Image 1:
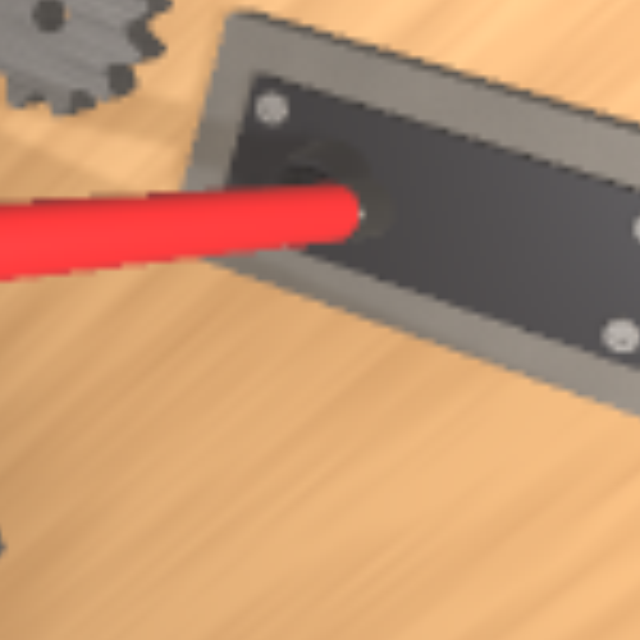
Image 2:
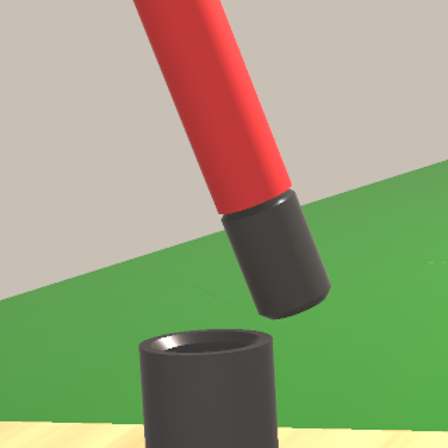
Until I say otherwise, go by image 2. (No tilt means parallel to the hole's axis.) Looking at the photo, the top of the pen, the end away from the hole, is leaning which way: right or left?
left
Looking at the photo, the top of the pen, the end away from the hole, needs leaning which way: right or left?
right
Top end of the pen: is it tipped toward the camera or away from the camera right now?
toward
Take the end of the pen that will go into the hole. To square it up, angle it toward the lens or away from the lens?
Toward the lens
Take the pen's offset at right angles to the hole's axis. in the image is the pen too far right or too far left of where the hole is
too far right
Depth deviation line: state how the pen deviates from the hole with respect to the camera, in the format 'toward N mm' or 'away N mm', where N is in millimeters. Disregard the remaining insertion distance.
away 6.1 mm
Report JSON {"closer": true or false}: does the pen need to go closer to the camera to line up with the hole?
{"closer": true}
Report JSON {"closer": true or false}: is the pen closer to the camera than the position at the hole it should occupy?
{"closer": false}
